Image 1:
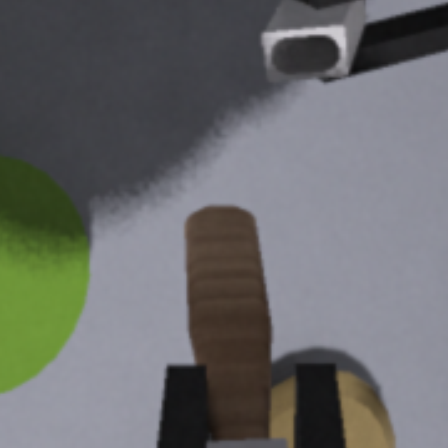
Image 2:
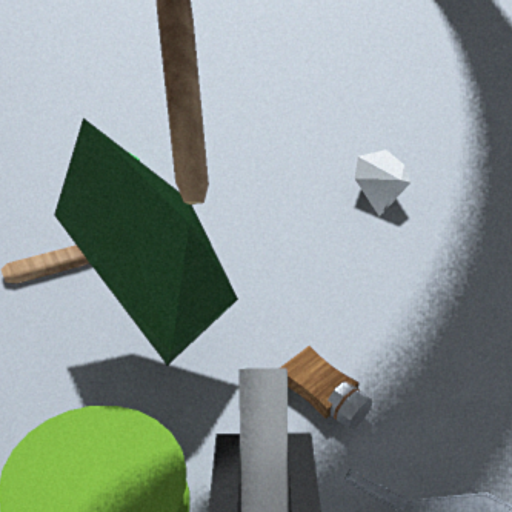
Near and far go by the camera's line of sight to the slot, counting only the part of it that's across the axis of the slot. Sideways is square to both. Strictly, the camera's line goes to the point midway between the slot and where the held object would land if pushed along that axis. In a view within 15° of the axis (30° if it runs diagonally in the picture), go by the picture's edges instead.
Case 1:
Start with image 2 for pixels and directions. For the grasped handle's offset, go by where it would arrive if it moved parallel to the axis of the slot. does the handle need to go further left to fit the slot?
no
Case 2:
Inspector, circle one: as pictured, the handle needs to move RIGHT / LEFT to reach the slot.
Right
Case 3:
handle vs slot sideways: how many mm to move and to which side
14.4 mm, right
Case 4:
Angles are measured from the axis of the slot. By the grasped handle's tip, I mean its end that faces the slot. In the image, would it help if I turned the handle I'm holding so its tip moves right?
No
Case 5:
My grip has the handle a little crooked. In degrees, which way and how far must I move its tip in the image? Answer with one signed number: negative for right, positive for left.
4.4°
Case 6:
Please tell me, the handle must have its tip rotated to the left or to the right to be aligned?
To the left.
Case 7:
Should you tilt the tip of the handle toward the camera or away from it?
toward
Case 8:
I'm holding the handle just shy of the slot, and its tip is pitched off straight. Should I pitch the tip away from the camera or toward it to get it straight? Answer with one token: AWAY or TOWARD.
TOWARD
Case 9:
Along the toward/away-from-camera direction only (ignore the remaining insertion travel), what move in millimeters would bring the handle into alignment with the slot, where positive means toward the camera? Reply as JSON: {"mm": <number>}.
{"mm": 12.1}
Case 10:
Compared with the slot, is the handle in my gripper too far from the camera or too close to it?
It's too far from the camera.
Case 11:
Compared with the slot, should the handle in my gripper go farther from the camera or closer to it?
It should go closer to the camera.
